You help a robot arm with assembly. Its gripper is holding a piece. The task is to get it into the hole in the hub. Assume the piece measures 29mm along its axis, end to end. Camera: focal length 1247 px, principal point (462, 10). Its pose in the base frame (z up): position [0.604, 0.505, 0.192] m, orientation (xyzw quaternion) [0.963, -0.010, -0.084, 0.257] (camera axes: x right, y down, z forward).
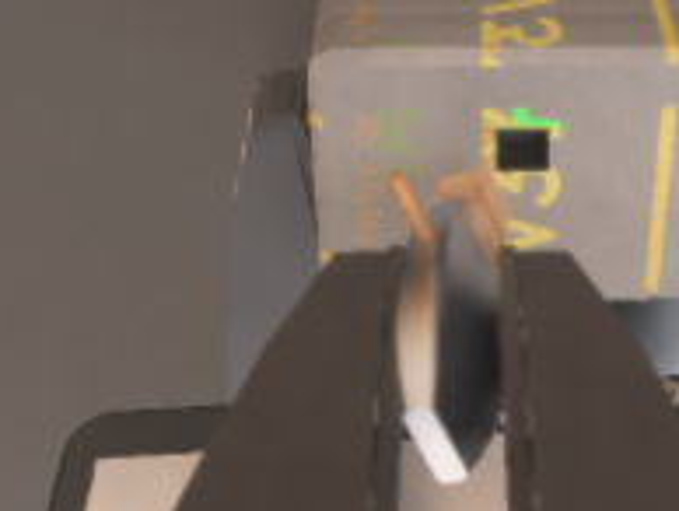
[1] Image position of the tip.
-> (475, 192)
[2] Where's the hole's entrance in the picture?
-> (522, 149)
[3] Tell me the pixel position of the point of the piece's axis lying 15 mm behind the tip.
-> (456, 309)
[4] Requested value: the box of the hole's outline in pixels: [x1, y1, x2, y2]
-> [495, 127, 550, 171]
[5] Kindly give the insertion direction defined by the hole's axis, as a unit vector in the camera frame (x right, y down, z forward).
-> [-0.01, -0.49, 0.87]
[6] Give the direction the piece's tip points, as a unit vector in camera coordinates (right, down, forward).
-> [0.10, -0.48, 0.87]
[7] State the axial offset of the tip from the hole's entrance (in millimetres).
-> 5.1
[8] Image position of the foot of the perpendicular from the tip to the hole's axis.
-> (525, 184)
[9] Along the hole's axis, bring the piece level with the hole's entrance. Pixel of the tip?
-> (474, 157)
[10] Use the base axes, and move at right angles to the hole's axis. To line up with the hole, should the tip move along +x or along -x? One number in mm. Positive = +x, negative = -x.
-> 4.4
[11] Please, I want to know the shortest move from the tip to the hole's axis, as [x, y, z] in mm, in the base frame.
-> [4.4, 0.6, -0.7]
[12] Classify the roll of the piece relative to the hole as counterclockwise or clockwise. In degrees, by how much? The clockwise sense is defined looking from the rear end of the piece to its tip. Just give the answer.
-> 22.4 deg counterclockwise
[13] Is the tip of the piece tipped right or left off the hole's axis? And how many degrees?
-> 6.5 deg right
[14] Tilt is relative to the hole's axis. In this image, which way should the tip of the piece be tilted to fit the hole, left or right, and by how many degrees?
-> Left, 6.5 degrees
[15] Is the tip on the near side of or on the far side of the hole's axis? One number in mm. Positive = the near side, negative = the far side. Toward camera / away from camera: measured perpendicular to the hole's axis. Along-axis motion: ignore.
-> -0.6
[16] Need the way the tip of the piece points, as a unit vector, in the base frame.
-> [-0.06, -0.02, -1.00]
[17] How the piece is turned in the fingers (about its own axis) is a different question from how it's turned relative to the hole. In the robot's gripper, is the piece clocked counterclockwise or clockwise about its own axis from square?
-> counterclockwise
